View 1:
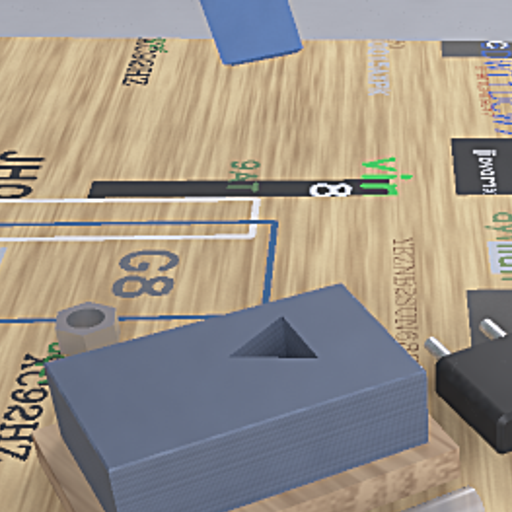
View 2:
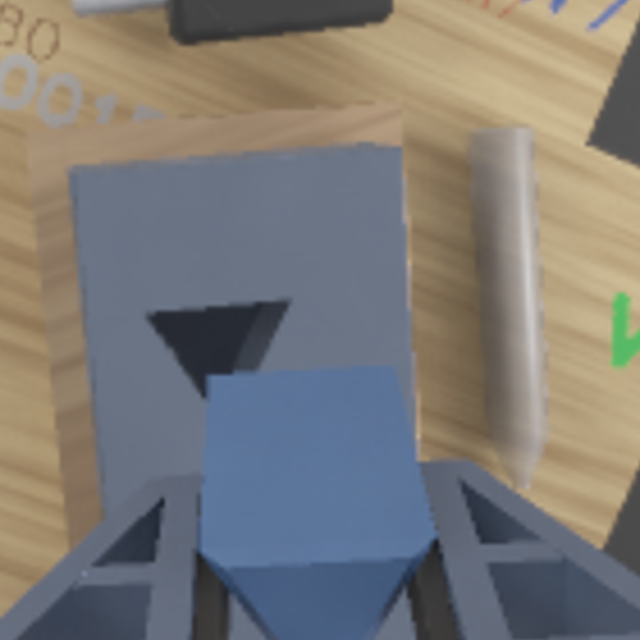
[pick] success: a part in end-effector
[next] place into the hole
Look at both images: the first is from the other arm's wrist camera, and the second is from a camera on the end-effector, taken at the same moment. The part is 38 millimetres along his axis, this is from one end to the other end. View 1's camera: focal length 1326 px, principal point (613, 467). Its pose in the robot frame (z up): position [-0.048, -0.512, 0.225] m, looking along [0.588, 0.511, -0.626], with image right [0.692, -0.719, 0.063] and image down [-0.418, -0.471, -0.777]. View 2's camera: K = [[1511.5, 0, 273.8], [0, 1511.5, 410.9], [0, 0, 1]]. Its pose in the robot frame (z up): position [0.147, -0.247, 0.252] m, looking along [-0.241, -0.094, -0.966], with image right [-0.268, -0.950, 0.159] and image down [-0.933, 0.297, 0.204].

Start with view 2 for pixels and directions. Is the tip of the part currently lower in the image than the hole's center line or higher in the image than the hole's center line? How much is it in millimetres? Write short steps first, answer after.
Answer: Leading end at (303, 414), hole at (221, 349)
Gap along the axis ≈ 74.5 mm
Pushed straight in, it lands at (213, 310)
Its miss has a component of 39.1 px toward the top of the picture
Scale that way ≈ 6.72 px/mm
Offset = 39.1 / 6.72 = 5.8 mm
So: higher, 5.8 mm
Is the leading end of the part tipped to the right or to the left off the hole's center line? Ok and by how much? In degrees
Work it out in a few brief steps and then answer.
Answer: Leading end at (303, 414)
30 mm back along its center line: (316, 559)
If it were straight, that would be at (370, 491)
The difference has a component of 51.3 px to the left
At about 12.19 px/mm, that's 51.3 / 12.19 = 4.2 mm
Its tail end leans asin(4.2 / 30) = 8° that way, so its leading end points to the right
So: right, 8°
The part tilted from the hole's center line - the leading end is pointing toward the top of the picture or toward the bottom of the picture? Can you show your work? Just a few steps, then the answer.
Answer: Leading end at (303, 414)
30 mm back along its center line: (316, 559)
If it were straight, that would be at (370, 491)
The difference has a component of 68.4 px toward the bottom of the picture
At about 11.96 px/mm, that's 68.4 / 11.96 = 5.7 mm
Its tail end leans asin(5.7 / 30) = 11° that way, so its leading end points toward the top of the picture
So: up
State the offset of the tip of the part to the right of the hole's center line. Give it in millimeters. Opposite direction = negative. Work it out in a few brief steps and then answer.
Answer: Leading end at (303, 414), hole at (221, 349)
Gap along the axis ≈ 74.5 mm
Pushed straight in, it lands at (213, 310)
Its miss has a component of 7.7 px to the left
Scale that way ≈ 6.74 px/mm
Offset = 7.7 / 6.74 = 1.1 mm
So: -1.1
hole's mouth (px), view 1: (276, 343)
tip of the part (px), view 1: (267, 53)
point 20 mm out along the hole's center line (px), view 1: (268, 274)
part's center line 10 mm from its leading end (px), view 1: (252, 8)
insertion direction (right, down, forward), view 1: [-0.06, 0.78, 0.63]
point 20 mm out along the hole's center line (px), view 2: (239, 373)
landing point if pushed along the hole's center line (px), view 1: (296, 335)
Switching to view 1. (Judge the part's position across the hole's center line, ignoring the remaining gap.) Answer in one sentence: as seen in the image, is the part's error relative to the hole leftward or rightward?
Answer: Its error is rightward.
